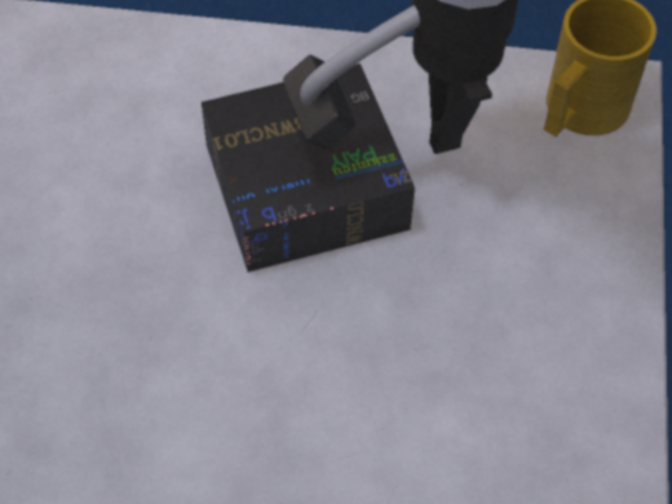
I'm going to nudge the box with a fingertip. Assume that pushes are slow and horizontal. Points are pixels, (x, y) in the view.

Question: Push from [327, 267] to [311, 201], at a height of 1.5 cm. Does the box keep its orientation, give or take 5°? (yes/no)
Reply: yes
